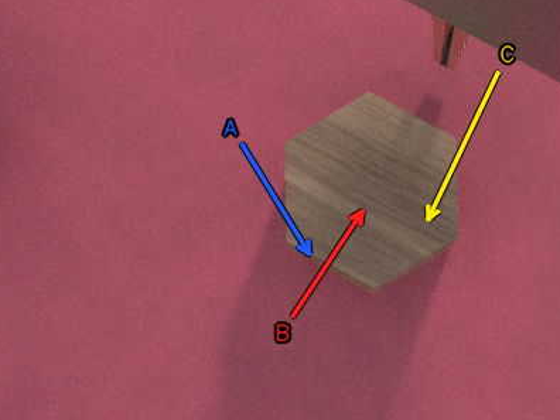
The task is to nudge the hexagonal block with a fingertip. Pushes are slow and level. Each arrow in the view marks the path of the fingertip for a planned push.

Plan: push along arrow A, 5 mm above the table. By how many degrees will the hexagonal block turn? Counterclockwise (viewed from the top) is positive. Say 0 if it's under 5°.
20
